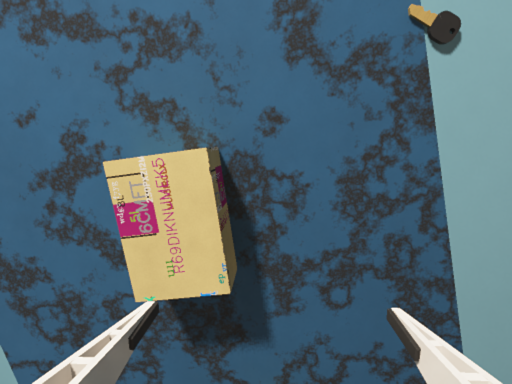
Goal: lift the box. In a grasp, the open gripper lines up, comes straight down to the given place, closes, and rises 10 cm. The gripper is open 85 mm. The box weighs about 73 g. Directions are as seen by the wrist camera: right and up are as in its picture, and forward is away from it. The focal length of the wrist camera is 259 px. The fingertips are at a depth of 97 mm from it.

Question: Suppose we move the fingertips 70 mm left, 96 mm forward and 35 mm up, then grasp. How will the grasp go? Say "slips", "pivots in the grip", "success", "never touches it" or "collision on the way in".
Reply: success

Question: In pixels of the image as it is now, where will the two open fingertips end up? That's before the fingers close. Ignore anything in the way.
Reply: [114, 203] and [226, 204]

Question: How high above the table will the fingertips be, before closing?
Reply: 25 mm

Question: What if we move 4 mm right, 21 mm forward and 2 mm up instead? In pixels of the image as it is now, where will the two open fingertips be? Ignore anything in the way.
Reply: [184, 283] and [371, 287]

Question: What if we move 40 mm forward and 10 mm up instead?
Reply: [187, 255] and [347, 258]
